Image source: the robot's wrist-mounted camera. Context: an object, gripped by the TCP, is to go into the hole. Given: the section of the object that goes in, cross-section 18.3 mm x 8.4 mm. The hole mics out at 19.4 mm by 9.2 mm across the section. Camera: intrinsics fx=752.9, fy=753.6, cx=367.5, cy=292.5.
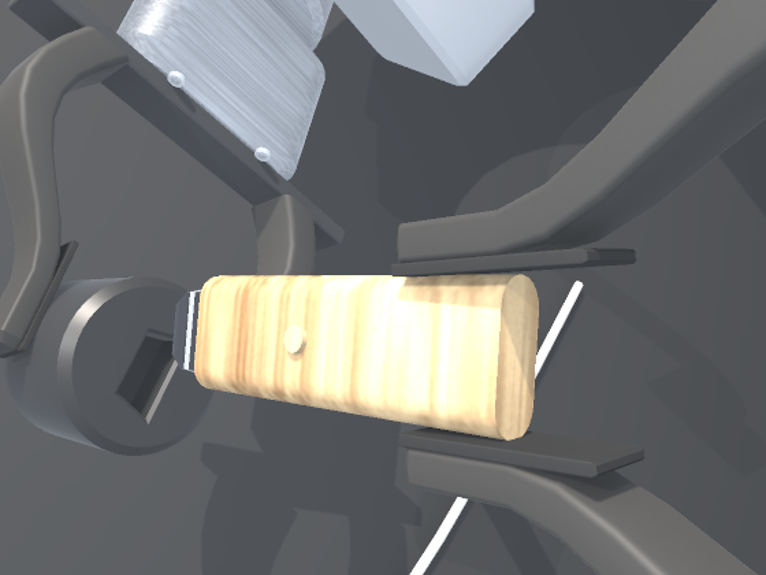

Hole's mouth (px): (150, 370)
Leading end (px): (186, 329)
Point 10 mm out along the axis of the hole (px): (173, 373)
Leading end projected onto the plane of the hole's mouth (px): (125, 327)
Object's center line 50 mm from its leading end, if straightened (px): (364, 338)
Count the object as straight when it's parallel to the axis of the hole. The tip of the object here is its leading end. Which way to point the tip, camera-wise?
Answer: Away from the camera.
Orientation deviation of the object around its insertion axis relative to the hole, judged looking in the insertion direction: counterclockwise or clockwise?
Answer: counterclockwise
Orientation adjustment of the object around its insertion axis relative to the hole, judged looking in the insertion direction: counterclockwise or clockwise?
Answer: clockwise
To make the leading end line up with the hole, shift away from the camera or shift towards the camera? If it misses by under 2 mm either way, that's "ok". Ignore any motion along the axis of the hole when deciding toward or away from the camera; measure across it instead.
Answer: Away
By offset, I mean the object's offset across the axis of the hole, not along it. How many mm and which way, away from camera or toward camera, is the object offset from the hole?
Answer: 7.4 mm toward the camera.
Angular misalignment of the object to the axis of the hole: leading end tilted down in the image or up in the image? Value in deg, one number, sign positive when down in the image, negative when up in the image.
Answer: -1
